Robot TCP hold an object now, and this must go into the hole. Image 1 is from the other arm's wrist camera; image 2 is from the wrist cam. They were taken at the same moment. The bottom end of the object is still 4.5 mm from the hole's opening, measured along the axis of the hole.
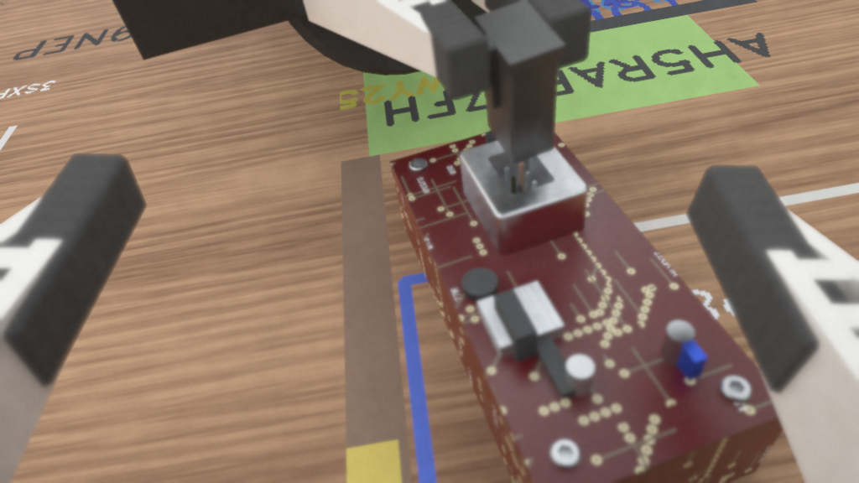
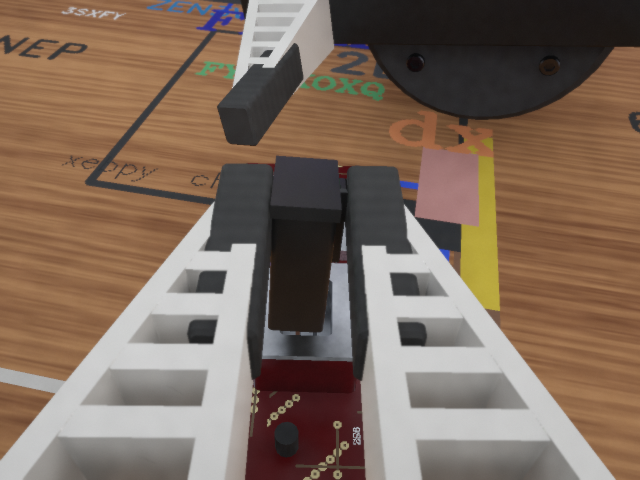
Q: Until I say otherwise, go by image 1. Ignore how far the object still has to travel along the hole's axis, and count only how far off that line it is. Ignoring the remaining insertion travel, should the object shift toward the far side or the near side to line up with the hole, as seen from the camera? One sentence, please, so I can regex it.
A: It should shift toward the near side.

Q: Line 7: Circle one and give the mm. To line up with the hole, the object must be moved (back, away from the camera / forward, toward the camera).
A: Forward, toward the camera, 4.0 mm

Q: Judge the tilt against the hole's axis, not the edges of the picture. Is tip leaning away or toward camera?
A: away

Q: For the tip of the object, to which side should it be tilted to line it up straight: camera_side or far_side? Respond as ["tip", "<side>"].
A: ["tip", "camera_side"]

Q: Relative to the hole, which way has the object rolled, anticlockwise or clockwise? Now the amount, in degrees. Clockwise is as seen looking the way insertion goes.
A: anticlockwise, 1 degree

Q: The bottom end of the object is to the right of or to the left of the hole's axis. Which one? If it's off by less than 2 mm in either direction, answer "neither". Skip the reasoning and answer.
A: neither
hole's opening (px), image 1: [520, 168]
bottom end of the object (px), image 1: [520, 136]
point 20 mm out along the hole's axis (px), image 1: [517, 73]
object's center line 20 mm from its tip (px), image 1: [518, 47]
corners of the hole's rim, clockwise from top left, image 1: [486, 157], [528, 144], [556, 181], [511, 195]
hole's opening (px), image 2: [307, 305]
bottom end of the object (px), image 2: [296, 305]
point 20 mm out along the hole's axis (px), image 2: [308, 219]
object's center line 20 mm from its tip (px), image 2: [305, 200]
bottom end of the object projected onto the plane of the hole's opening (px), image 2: [296, 322]
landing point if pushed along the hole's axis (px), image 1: [520, 155]

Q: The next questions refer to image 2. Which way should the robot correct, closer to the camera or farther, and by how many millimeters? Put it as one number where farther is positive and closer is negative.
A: +3.6 mm

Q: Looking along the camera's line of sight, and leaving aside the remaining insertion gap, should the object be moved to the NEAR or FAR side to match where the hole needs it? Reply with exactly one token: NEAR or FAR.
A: FAR
